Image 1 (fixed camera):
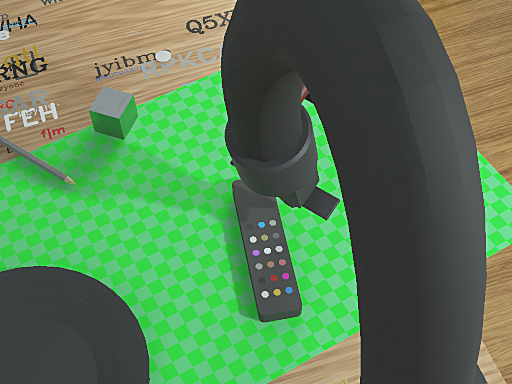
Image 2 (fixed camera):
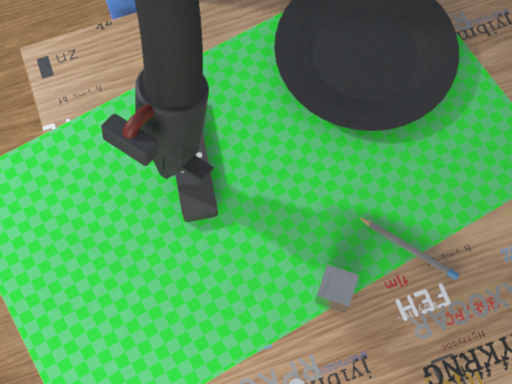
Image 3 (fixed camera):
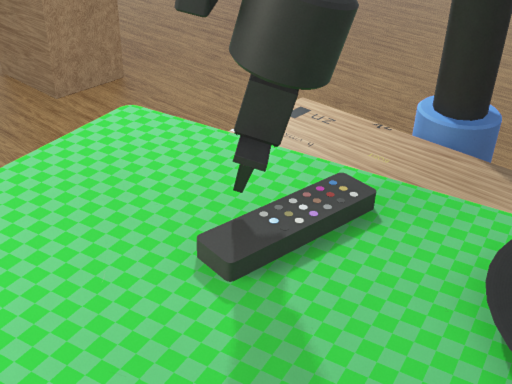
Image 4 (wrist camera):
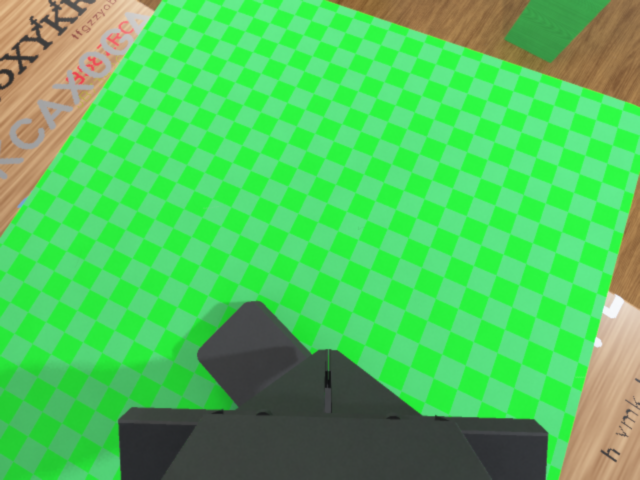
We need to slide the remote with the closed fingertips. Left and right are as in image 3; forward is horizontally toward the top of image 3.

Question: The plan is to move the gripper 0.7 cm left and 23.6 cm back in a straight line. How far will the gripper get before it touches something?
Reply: About 21.4 cm
